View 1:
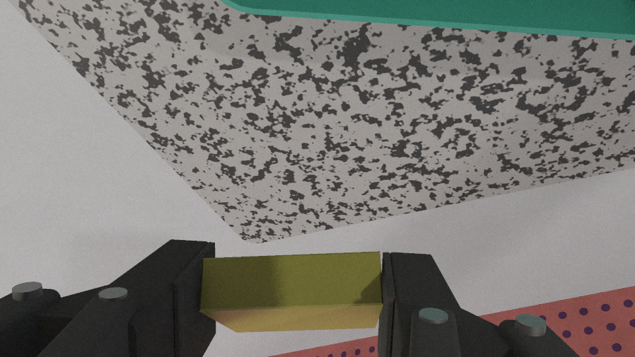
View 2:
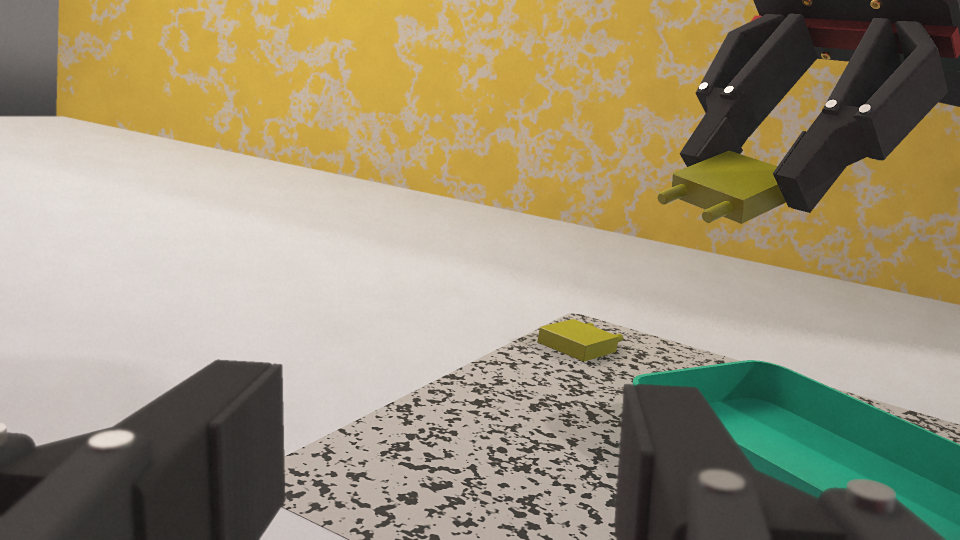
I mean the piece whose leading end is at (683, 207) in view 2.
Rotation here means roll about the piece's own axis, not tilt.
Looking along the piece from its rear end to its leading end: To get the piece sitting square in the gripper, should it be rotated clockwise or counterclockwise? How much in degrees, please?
Clockwise, 5.7°

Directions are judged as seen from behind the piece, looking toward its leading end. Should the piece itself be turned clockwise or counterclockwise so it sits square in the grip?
Clockwise

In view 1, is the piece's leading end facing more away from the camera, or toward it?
Away

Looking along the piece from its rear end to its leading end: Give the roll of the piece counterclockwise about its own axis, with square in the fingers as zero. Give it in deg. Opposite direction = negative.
5.7
